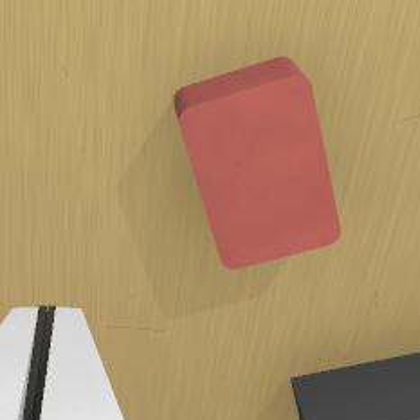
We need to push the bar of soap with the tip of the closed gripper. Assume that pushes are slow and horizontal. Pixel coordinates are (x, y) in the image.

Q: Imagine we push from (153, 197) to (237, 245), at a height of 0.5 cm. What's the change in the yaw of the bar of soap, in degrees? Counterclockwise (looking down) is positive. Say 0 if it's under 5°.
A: 21

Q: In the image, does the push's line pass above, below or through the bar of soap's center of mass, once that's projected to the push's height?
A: Below it

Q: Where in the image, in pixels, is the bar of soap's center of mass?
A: (257, 166)

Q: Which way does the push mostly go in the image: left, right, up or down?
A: right
